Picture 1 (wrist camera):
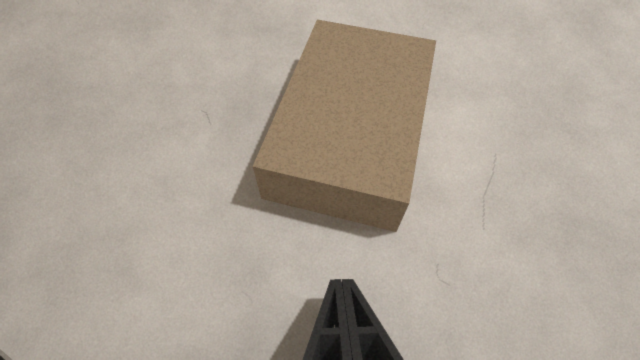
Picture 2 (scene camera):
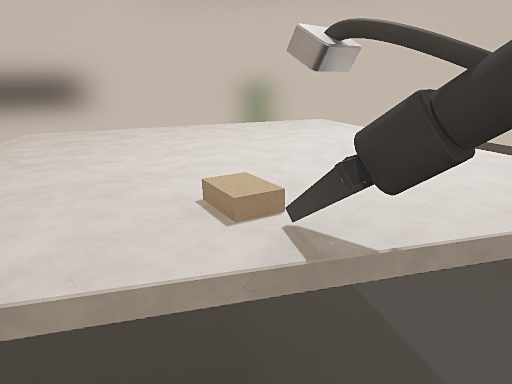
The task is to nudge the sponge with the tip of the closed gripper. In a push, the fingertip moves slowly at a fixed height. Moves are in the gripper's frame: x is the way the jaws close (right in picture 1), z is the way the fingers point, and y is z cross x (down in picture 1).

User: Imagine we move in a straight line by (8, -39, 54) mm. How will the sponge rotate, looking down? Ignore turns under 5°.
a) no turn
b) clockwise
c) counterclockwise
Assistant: a

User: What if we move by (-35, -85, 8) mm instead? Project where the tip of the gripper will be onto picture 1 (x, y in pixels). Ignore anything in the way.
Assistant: (228, 61)

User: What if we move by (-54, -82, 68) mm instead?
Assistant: (213, 58)

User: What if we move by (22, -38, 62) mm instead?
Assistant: (376, 149)
